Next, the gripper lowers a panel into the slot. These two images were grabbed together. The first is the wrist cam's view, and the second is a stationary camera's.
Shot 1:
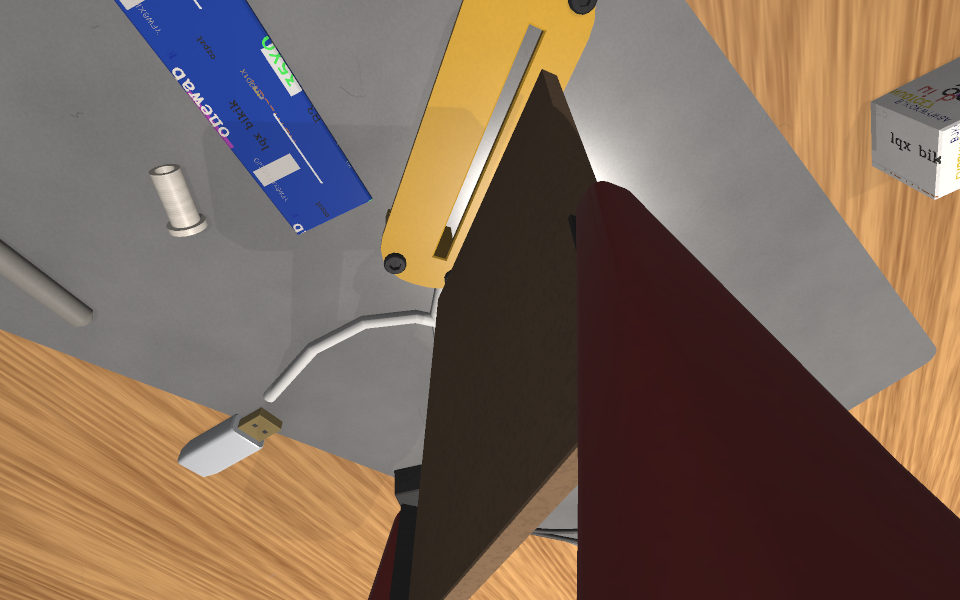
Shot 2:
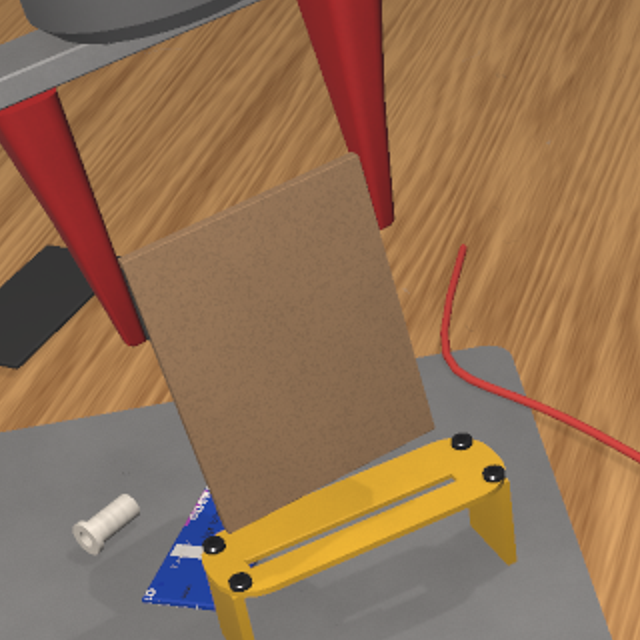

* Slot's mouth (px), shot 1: (482, 157)
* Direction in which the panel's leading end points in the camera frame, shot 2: [0.23, 0.76, 0.61]
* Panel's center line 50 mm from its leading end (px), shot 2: (275, 313)
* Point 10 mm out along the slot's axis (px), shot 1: (488, 173)
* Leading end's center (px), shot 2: (331, 478)
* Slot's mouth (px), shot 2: (353, 518)
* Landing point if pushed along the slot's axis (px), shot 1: (478, 174)
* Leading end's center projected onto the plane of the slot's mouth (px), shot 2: (340, 526)

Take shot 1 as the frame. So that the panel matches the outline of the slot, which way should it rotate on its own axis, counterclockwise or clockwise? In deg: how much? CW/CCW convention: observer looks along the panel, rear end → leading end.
Clockwise, 1.0°
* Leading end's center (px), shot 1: (488, 203)
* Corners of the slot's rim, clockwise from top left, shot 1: (529, 24), (544, 31), (445, 259), (433, 256)

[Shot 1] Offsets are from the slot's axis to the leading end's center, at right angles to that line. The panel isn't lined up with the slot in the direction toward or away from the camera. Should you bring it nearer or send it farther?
Nearer

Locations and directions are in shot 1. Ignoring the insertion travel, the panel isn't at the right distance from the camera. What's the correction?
Bring it closer to the camera.

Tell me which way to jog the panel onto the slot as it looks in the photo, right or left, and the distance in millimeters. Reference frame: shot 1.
Right, 2.1 millimeters

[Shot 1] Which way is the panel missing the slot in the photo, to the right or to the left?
It's missing it to the left.
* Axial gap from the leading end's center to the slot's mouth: 16.4 mm

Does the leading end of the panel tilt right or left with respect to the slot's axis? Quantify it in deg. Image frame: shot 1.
Right, 8.0°
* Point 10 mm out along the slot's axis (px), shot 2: (348, 489)
